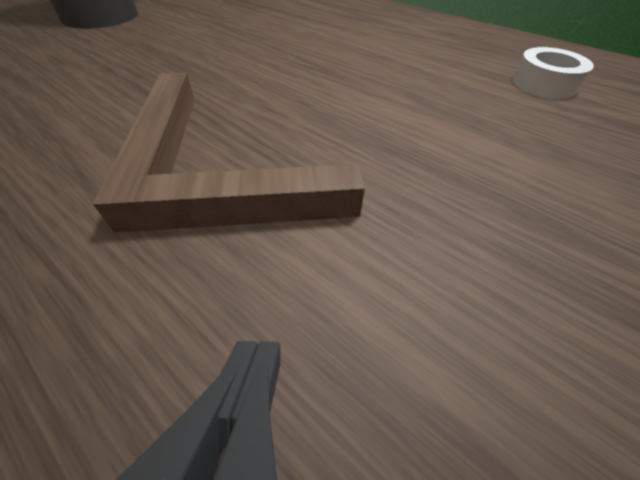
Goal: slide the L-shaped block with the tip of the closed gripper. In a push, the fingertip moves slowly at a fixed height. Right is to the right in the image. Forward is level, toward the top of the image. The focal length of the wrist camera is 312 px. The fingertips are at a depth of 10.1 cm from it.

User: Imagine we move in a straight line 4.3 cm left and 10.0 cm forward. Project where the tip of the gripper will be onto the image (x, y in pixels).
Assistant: (200, 161)

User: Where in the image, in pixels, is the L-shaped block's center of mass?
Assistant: (196, 161)

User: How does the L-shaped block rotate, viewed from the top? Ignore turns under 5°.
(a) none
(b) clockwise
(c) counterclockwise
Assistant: a
